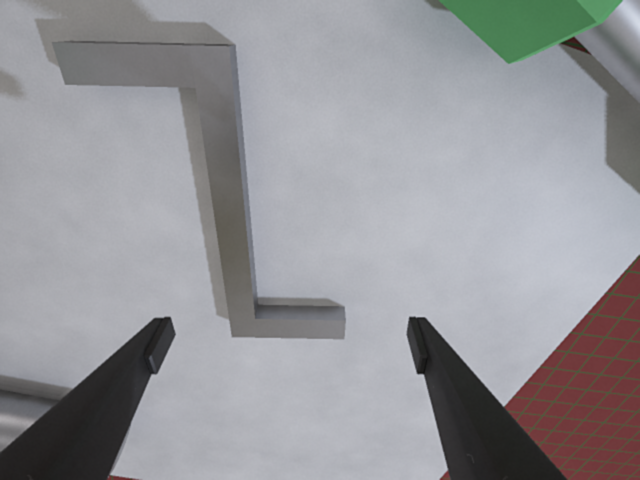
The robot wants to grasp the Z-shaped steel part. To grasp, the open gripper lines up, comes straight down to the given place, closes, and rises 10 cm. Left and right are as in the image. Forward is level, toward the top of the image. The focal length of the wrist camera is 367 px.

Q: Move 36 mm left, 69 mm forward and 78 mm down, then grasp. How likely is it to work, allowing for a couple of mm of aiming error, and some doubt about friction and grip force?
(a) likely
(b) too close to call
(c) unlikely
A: c

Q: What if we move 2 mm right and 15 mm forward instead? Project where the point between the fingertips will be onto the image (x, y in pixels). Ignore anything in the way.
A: (296, 283)

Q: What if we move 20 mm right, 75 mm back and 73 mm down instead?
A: (341, 330)
